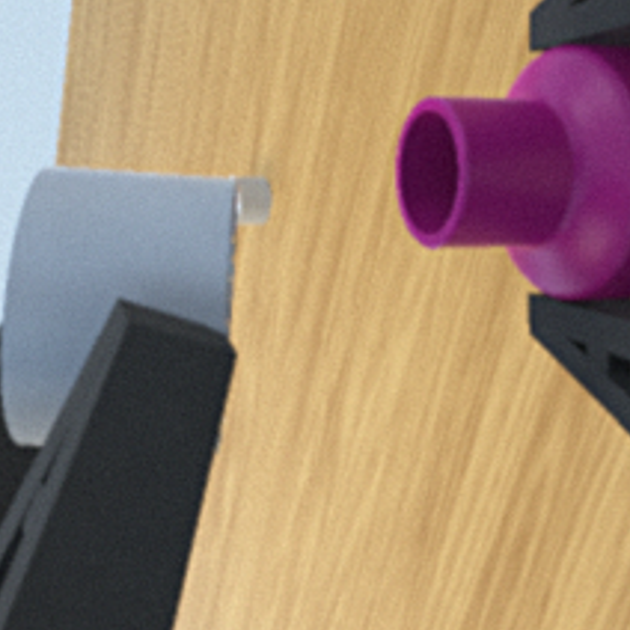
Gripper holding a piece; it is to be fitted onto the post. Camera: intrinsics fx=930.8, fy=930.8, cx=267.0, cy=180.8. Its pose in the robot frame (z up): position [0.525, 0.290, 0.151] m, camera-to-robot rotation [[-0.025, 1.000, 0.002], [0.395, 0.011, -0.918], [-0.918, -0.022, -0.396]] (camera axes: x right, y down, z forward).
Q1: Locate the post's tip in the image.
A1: [427, 172]
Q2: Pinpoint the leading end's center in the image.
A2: [230, 314]
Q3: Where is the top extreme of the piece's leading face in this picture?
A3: [239, 179]
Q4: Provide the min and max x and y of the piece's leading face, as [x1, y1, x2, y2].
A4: [220, 180, 239, 455]
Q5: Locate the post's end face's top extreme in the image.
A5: [424, 96]
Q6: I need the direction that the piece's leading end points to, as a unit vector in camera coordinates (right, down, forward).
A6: [1.00, 0.07, 0.02]
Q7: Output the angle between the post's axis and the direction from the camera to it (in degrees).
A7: 62.4°
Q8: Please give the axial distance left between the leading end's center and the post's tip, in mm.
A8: 20 mm
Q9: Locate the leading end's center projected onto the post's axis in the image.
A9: [205, 172]
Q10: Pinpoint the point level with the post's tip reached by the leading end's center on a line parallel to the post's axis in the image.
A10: [471, 303]
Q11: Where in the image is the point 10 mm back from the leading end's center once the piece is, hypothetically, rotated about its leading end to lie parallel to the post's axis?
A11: [90, 321]
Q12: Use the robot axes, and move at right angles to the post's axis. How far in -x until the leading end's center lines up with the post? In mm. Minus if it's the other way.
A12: 10
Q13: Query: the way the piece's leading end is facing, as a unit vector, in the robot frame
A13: [0.04, 0.38, -0.92]
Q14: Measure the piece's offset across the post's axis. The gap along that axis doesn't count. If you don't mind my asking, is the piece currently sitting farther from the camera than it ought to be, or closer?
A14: closer
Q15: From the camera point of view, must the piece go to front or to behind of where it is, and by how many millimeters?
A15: To behind, 7 mm
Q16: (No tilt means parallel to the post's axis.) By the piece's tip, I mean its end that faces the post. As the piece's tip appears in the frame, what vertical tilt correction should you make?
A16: Tip tilted up
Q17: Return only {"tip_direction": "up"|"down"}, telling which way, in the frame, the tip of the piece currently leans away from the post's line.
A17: {"tip_direction": "down"}
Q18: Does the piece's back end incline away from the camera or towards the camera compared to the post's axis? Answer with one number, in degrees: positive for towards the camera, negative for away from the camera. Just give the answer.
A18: -16.6
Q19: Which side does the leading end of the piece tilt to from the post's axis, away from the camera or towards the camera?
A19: towards
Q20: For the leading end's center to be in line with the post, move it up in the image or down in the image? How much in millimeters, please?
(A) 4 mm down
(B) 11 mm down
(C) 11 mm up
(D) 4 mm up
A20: C
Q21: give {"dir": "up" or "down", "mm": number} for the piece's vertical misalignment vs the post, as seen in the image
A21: {"dir": "down", "mm": 11}
